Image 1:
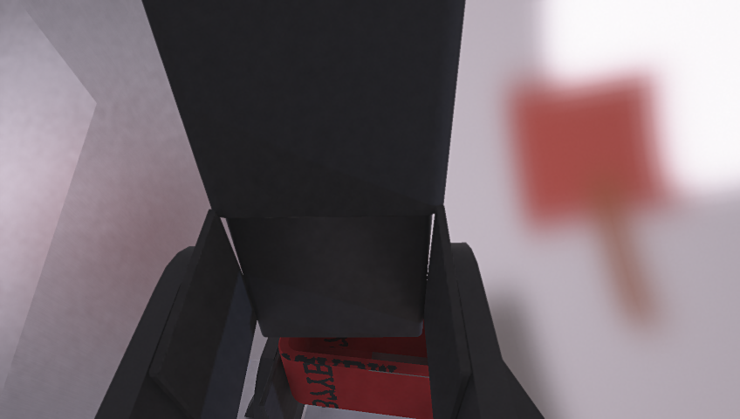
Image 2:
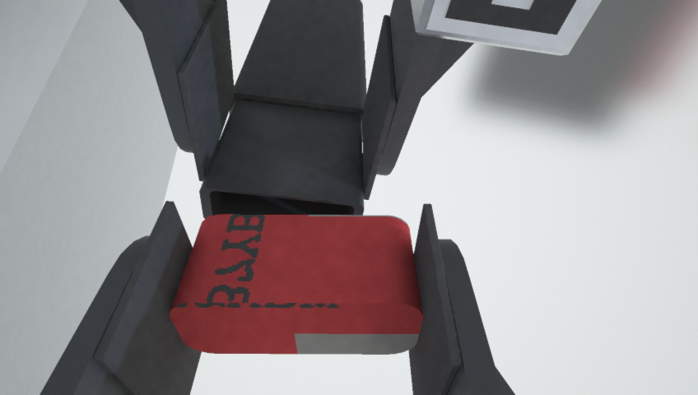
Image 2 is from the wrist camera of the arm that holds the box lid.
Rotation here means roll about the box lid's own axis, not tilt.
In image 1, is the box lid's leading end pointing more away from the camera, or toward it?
toward
